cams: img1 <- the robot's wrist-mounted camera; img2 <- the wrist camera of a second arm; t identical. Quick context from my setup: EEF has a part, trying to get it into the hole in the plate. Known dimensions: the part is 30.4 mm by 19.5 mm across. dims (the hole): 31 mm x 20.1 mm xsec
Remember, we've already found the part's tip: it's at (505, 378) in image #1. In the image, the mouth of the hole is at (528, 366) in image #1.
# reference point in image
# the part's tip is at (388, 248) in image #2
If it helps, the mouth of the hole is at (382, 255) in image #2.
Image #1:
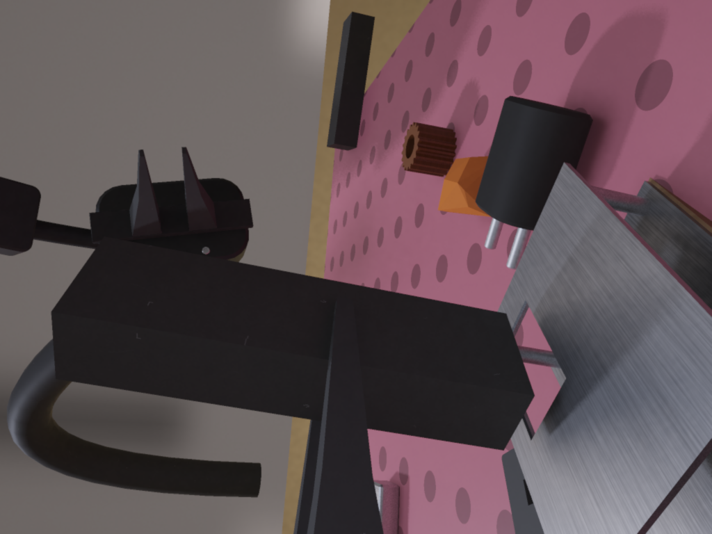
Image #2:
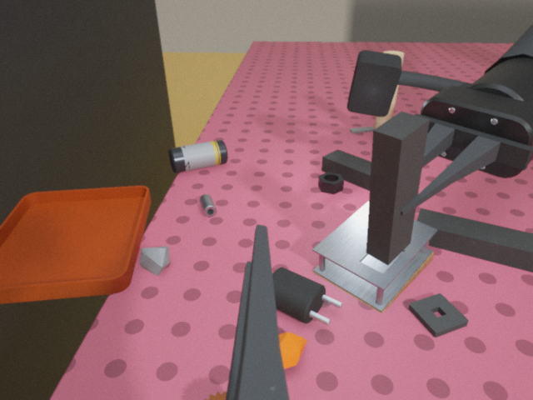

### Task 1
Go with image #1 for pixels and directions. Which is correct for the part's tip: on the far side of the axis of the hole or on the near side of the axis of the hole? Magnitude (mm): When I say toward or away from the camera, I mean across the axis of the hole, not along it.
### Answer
near side, 2 mm

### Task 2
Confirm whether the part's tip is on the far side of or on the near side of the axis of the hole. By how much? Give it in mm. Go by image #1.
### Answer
near side, 2 mm

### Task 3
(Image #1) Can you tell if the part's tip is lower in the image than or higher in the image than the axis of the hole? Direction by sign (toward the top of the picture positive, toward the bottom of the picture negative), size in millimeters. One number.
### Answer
-4

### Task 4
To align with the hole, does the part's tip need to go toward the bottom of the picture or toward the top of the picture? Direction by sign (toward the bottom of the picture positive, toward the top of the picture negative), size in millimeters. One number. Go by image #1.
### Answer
-4

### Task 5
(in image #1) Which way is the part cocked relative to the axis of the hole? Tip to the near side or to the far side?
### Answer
near side

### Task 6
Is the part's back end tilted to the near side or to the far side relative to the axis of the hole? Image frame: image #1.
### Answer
far side

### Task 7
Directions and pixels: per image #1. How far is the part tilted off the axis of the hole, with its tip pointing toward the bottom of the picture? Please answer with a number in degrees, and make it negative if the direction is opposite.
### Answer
1

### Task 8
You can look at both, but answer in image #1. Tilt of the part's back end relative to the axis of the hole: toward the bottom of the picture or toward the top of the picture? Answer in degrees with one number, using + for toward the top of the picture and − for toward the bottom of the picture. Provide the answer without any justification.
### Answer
1

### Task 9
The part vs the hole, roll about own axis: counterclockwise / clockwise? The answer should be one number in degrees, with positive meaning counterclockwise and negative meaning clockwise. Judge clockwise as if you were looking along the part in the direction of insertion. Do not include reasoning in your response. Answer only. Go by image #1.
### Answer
-3

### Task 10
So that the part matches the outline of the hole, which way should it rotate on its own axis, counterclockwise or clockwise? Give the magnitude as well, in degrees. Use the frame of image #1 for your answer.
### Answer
counterclockwise, 3°
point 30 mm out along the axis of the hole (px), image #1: (420, 348)
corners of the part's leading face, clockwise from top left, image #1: (506, 313), (534, 395), (503, 450), (481, 365)
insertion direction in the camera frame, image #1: [0.97, 0.18, 0.16]
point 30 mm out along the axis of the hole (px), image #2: (385, 226)
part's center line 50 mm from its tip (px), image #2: (393, 197)
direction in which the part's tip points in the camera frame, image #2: [0.11, 0.78, 0.62]
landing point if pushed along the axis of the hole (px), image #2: (387, 254)
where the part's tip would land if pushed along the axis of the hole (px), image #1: (529, 382)
